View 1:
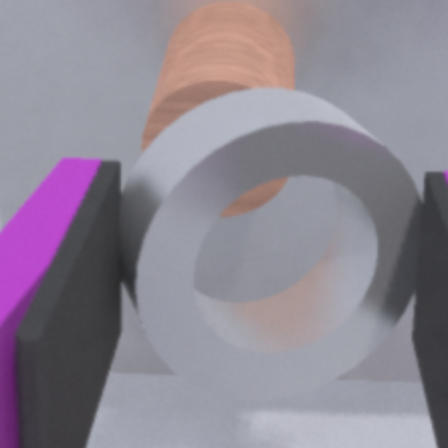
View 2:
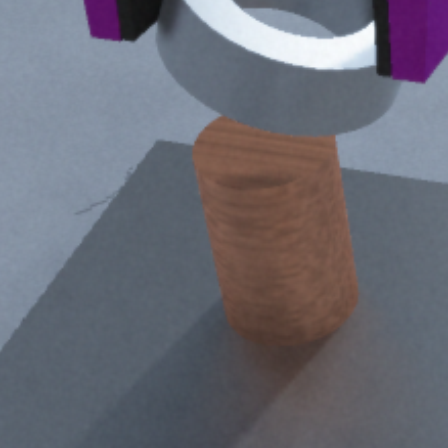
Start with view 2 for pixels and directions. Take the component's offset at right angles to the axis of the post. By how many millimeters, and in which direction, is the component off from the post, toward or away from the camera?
3 mm toward the camera

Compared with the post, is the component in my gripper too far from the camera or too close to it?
It's too close to the camera.

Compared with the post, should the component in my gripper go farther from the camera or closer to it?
It should go farther from the camera.

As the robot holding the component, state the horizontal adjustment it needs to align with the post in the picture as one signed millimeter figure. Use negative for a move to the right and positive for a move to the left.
+4 mm

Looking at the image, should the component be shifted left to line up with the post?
Yes

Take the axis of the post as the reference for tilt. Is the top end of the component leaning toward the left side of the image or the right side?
Right side

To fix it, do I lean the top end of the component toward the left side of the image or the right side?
Left side
